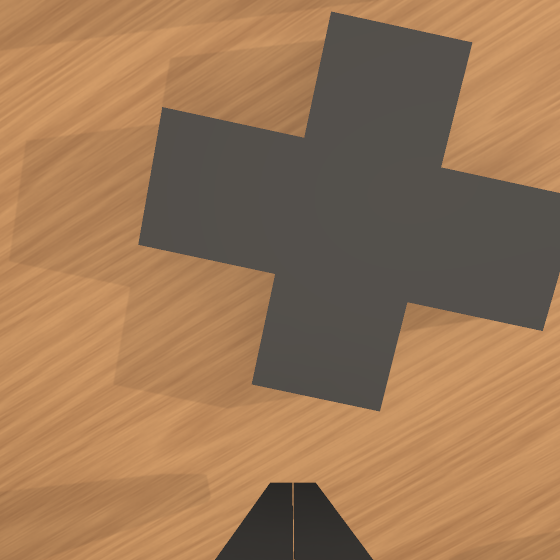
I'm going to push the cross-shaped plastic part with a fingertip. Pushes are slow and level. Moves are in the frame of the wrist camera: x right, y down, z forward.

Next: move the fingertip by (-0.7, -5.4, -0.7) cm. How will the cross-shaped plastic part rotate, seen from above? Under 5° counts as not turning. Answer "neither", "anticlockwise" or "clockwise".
clockwise

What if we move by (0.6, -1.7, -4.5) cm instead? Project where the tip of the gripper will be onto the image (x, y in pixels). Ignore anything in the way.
(341, 503)

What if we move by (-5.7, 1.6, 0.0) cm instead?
(57, 559)

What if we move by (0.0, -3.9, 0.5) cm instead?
(292, 329)

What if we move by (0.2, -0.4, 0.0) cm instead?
(299, 478)
